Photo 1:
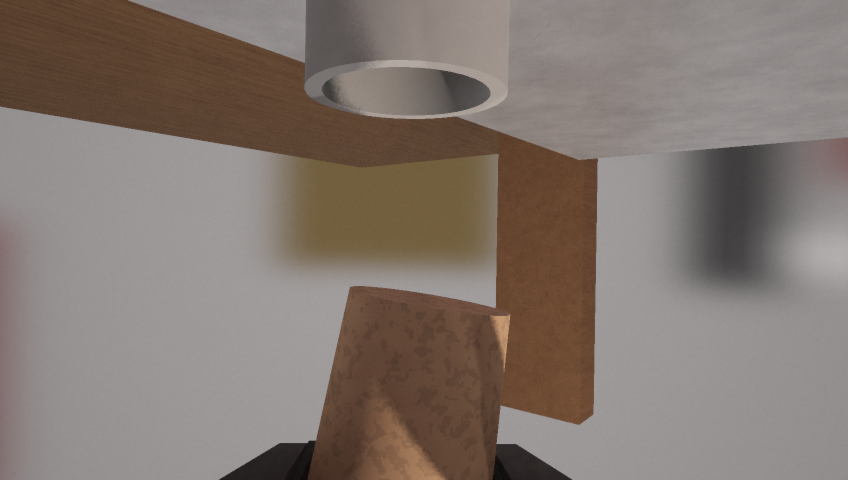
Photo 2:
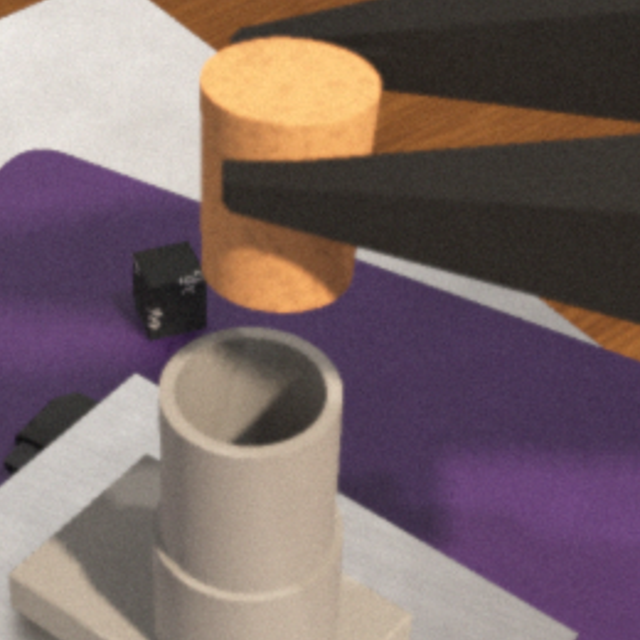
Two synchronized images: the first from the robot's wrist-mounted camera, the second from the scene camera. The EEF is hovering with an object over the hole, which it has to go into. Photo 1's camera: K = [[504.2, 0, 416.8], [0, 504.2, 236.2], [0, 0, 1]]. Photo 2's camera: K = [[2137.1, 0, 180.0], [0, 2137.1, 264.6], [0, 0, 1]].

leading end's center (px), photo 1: (429, 299)
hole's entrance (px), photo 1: (406, 95)
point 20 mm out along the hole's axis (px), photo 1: (404, 200)
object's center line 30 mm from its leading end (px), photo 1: (402, 466)
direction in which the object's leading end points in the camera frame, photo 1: [0.16, -0.99, 0.04]
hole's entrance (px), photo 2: (250, 390)
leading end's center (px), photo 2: (277, 269)
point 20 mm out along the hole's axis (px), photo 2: (252, 320)
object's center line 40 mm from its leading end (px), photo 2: (289, 86)
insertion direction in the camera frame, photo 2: [0.01, 0.74, 0.67]
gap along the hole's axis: 3.8 cm
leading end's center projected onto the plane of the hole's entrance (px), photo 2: (272, 408)
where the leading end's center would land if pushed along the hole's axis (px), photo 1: (433, 88)
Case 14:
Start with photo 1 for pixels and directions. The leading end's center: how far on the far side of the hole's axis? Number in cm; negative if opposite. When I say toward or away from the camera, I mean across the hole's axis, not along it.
-0.5
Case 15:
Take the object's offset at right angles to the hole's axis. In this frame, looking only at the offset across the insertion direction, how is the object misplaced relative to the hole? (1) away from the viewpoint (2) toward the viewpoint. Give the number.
2
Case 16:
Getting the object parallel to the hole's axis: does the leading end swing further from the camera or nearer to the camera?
nearer
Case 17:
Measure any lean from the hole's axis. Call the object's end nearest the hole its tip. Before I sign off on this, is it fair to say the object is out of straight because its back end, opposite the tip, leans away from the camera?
No
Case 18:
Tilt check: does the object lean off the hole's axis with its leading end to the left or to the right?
right
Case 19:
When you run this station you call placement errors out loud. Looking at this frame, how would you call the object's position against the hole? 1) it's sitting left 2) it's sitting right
2
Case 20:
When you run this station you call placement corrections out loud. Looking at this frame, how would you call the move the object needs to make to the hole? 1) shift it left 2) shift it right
1
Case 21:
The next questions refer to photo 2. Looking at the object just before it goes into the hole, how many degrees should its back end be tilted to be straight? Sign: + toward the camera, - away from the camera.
+8°
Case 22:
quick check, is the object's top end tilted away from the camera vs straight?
yes
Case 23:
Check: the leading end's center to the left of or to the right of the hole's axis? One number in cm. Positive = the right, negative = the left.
0.5
